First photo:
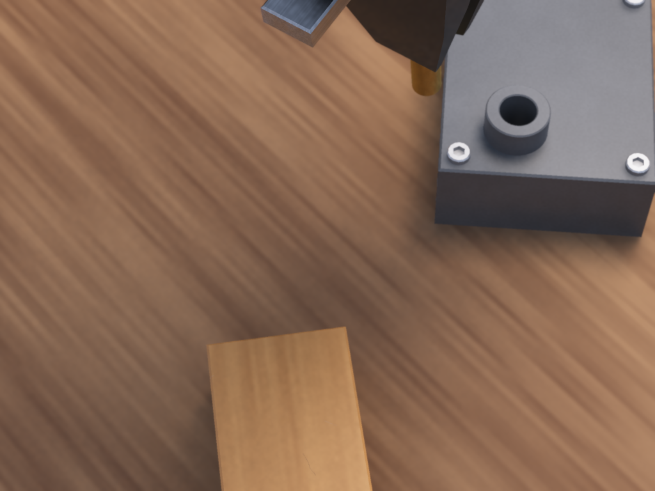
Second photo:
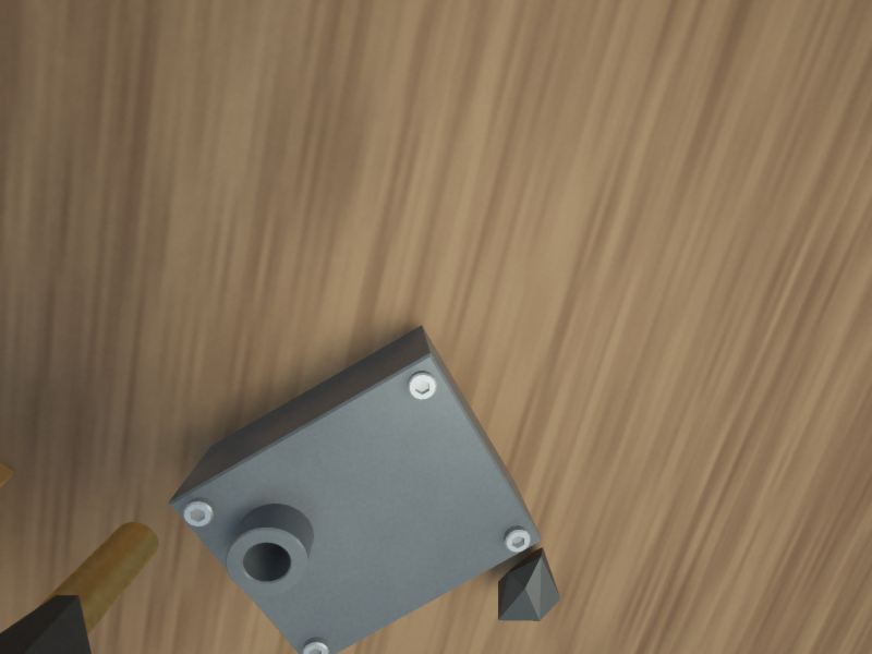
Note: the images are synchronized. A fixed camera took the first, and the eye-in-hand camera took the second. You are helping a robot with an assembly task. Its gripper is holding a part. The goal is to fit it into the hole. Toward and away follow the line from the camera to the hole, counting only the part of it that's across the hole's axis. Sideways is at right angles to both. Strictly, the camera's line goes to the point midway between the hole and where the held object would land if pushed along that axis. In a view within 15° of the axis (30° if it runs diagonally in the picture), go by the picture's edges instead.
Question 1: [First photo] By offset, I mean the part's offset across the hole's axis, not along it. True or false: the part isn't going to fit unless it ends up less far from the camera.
False
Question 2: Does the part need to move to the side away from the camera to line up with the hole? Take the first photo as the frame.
Yes
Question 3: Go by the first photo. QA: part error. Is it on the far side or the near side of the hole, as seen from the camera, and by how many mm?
Near side, 6.2 mm
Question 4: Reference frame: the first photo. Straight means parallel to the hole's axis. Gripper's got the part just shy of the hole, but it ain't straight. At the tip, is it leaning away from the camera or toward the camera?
Away
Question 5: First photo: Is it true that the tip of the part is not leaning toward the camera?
Yes
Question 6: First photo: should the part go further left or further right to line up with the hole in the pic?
further right
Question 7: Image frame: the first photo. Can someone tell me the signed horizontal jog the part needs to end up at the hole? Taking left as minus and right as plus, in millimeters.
+25.8 mm
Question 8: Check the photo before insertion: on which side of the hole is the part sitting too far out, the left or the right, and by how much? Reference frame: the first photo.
The left, 25.8 mm
